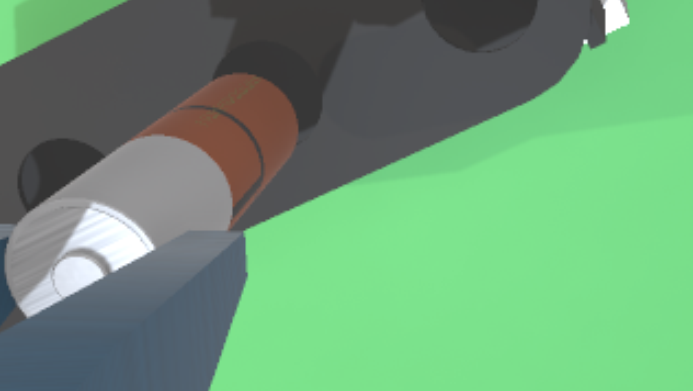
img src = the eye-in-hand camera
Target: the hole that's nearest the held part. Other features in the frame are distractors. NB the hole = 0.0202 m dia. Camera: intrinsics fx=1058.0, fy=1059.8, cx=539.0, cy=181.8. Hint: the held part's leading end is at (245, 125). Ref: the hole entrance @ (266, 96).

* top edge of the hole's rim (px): (261, 40)
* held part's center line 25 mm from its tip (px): (198, 169)
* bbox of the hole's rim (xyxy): [211, 41, 322, 150]
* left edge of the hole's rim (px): (211, 96)
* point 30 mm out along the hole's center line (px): (208, 145)
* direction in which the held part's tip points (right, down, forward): [0.01, -0.31, 0.95]
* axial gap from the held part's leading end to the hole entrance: 9 mm
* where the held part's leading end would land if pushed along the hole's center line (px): (261, 111)
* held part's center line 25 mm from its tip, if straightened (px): (192, 170)

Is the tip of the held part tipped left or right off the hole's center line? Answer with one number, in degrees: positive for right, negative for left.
-2

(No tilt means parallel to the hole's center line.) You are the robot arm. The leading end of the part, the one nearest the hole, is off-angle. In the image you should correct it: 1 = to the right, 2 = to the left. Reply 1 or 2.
1

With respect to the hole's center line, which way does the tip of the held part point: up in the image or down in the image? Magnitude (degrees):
1° down

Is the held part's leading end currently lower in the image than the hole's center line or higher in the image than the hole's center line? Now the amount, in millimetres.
3 mm lower

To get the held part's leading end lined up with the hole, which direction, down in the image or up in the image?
up
